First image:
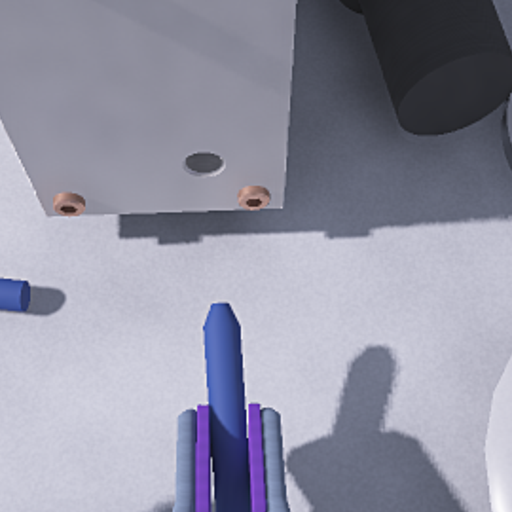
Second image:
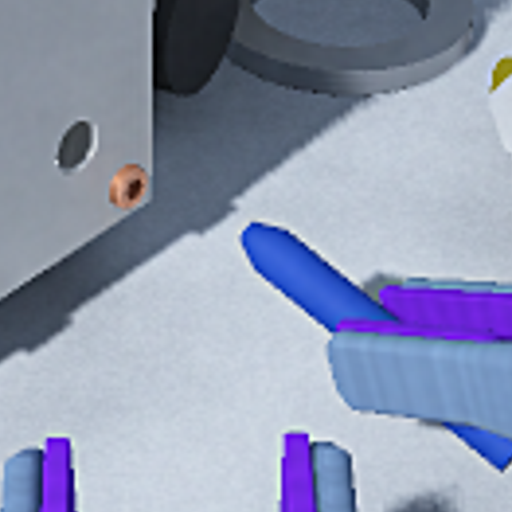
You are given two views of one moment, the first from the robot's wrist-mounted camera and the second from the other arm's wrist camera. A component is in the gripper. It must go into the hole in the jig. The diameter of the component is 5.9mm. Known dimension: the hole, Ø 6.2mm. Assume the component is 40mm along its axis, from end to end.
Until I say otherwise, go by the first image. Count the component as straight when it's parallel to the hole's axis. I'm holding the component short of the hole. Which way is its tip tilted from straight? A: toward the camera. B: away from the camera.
A
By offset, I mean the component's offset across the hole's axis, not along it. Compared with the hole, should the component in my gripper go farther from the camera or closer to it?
It should go closer to the camera.
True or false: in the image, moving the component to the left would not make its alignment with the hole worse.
True
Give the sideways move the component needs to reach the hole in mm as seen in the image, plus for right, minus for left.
-2 mm
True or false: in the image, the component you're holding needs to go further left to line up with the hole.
True
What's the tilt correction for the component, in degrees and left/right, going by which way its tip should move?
3° right
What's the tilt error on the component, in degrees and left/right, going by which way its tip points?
3° left
